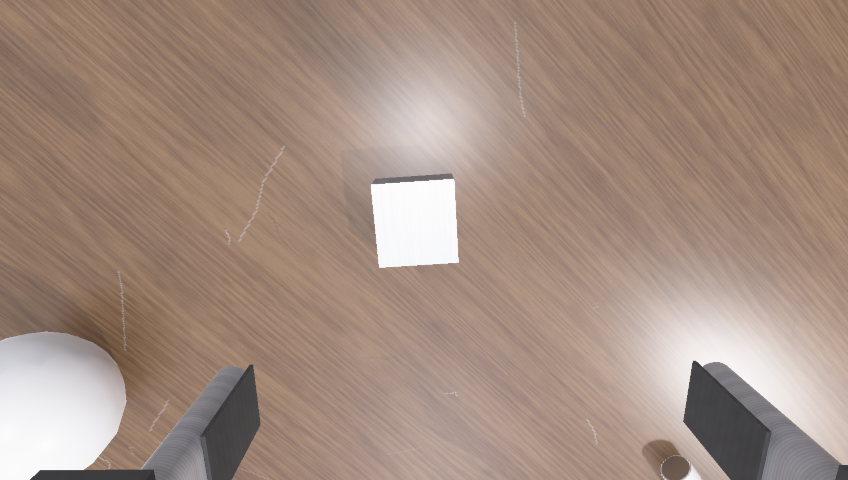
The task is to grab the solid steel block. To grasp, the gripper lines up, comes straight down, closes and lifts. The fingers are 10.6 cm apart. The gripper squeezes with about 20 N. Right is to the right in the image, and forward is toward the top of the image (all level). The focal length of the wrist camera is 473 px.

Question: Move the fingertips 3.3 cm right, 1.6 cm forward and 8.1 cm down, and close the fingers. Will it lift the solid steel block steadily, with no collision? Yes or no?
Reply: No

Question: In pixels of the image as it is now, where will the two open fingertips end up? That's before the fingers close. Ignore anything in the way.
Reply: [405, 243] and [670, 240]

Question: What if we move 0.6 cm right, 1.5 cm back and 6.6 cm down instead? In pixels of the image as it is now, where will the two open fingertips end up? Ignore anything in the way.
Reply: [335, 331] and [607, 328]

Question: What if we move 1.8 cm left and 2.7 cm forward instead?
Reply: [170, 294] and [627, 289]

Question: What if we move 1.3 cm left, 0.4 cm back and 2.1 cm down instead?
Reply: [238, 365] and [602, 362]
